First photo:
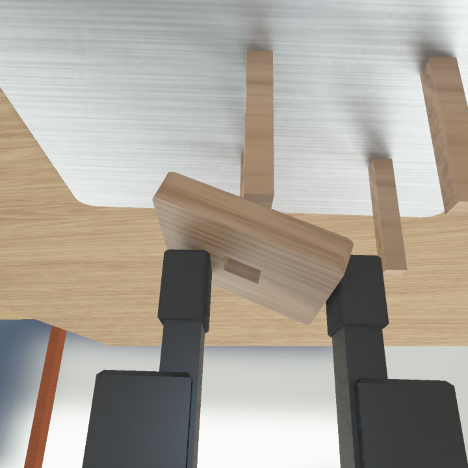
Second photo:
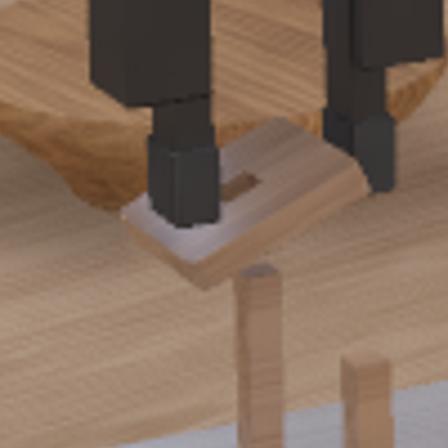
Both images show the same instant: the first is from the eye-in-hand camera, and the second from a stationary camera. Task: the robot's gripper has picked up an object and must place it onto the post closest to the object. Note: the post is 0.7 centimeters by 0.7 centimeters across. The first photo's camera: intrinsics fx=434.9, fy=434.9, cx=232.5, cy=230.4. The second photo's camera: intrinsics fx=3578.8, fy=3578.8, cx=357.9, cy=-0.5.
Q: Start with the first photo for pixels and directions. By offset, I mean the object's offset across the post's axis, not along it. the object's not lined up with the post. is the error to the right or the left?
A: to the left
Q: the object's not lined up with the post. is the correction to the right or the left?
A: to the right
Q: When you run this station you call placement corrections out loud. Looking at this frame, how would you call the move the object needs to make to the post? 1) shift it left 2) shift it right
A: 2
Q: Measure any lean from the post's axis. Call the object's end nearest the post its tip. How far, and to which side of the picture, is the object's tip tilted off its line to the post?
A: 22° to the right
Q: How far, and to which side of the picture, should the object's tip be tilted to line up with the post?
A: 22° to the left
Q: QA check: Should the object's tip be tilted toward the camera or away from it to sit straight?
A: The tip should be tilted 4° toward the camera.
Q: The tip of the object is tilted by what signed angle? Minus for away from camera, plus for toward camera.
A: -4°
